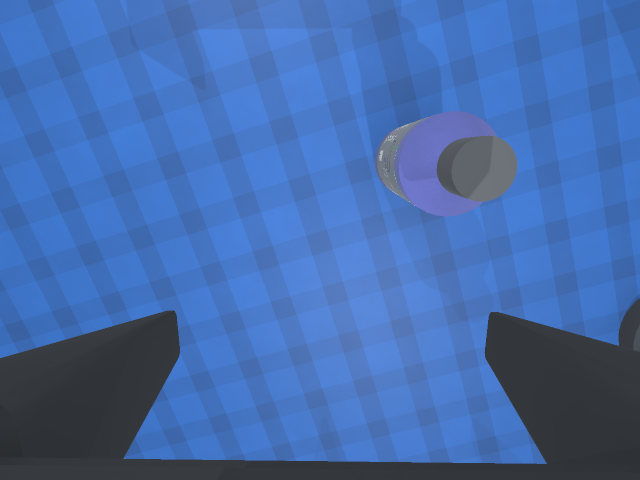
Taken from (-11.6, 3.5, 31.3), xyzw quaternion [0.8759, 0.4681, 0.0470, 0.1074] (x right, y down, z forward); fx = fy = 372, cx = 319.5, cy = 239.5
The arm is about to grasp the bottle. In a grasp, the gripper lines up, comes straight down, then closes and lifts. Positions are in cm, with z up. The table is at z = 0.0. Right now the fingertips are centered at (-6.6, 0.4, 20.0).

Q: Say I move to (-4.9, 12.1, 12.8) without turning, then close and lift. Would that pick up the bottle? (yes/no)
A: no
